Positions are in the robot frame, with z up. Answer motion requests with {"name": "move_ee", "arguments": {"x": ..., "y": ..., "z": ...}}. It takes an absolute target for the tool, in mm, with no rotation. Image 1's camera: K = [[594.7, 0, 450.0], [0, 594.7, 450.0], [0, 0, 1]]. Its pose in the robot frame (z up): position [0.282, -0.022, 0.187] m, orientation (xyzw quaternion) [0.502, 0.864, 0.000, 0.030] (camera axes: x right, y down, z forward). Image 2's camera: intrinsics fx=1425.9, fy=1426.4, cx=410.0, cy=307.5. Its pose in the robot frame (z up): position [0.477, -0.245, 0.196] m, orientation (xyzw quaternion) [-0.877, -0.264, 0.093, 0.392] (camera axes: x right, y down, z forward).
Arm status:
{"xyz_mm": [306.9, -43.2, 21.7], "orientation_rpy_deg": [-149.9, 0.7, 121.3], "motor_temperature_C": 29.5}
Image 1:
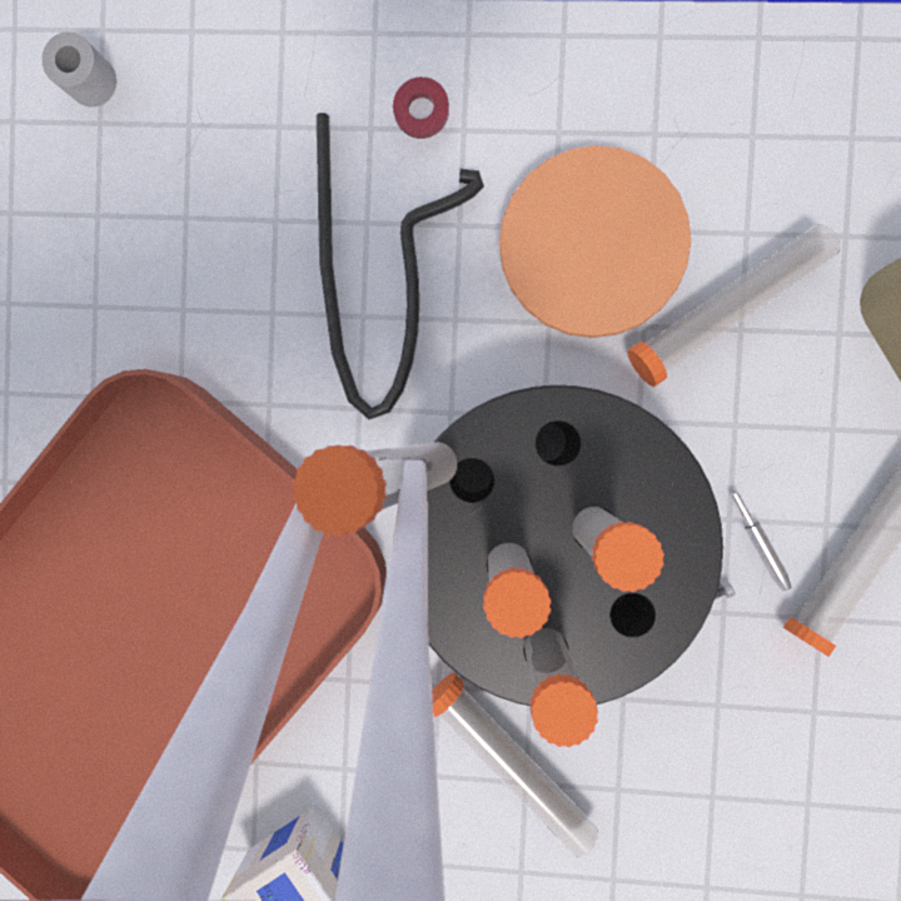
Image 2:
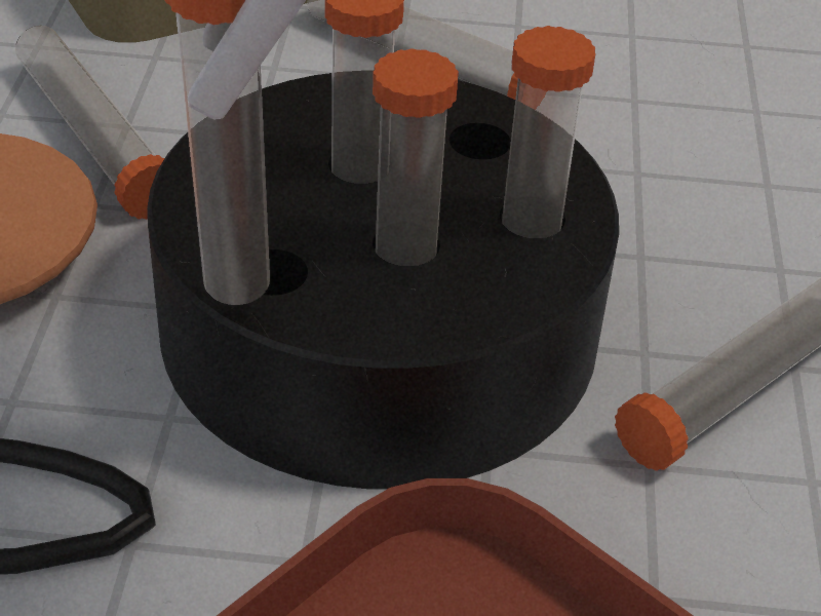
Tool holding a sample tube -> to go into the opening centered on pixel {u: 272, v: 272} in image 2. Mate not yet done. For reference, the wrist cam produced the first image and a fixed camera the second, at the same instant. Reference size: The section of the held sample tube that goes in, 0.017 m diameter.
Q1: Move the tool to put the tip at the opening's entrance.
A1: {"name": "move_ee", "arguments": {"x": 306.4, "y": -27.4, "z": 13.3}}
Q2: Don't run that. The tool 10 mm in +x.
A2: {"name": "move_ee", "arguments": {"x": 316.9, "y": -43.2, "z": 21.7}}
